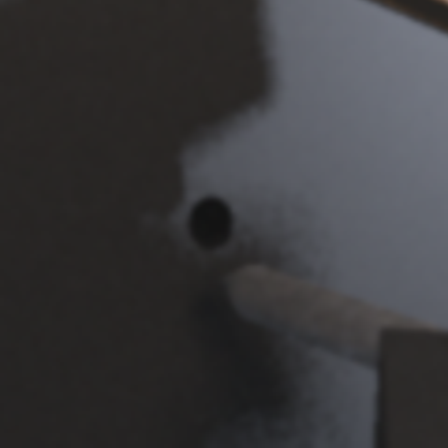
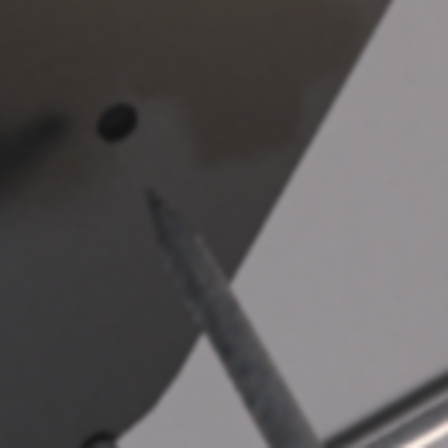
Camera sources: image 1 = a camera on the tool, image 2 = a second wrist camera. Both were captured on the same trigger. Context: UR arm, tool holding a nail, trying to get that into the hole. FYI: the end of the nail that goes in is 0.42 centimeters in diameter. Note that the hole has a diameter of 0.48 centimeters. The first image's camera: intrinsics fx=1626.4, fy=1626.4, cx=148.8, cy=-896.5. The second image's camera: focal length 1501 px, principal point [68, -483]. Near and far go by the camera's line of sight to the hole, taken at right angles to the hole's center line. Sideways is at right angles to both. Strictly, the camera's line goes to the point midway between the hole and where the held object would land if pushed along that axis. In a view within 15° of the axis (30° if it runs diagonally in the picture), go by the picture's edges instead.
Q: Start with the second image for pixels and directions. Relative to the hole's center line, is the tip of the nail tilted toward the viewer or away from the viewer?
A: toward
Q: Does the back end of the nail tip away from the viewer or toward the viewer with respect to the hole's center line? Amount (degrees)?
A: 21.3° away
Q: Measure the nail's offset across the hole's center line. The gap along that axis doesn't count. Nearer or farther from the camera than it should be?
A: nearer
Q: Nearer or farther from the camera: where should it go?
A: farther
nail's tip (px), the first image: [223, 281]
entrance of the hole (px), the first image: [210, 222]
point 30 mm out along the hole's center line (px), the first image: [256, 361]
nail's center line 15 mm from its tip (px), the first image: [297, 308]
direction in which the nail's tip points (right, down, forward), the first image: [-0.39, 0.43, 0.81]
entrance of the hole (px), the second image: [117, 122]
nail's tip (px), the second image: [148, 189]
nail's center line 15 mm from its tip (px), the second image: [227, 327]
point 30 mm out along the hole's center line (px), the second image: [241, 329]
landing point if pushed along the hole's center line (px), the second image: [108, 122]
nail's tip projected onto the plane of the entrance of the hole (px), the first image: [208, 235]
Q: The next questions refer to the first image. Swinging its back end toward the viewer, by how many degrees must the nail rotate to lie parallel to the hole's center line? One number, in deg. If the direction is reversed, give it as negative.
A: -4.6
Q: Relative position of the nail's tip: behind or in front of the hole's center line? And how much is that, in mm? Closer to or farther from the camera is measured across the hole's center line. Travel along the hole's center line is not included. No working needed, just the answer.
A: 1.0 mm behind
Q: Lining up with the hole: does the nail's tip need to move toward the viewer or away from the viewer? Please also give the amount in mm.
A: 1.0 mm toward
